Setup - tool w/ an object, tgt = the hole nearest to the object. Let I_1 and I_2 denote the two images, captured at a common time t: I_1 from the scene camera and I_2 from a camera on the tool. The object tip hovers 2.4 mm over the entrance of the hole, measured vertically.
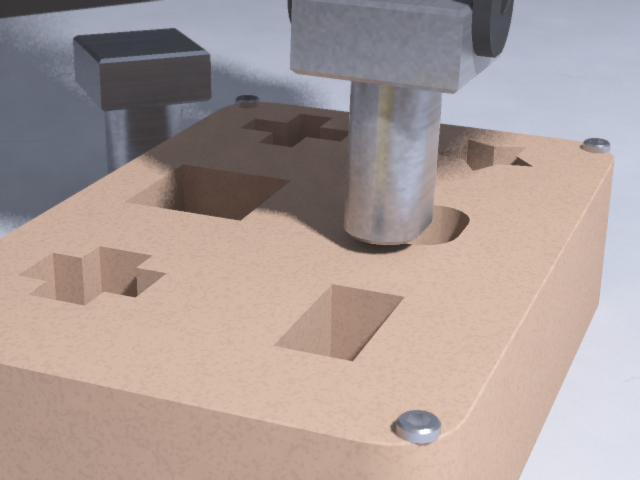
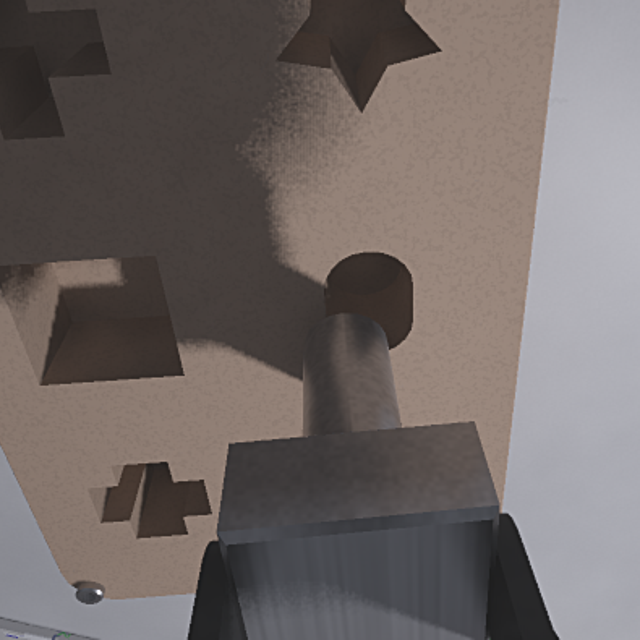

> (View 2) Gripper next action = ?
Tilt the object's back end 2° further from the camera, pivoting on its tip. Move the object 5 mm to the right and 10 mm nearer to the camera. Then push it straight in.
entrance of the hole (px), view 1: [426, 224]
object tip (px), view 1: [388, 227]
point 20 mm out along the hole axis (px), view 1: [430, 131]
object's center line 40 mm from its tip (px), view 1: [401, 28]
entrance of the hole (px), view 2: [369, 305]
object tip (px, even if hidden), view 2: [346, 359]
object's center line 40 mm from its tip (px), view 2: [362, 556]
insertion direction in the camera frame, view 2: [-0.06, -0.51, 0.86]
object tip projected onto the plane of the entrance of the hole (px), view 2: [346, 351]
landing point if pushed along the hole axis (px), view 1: [388, 238]
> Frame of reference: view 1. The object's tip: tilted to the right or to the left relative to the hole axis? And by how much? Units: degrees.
left, 1°
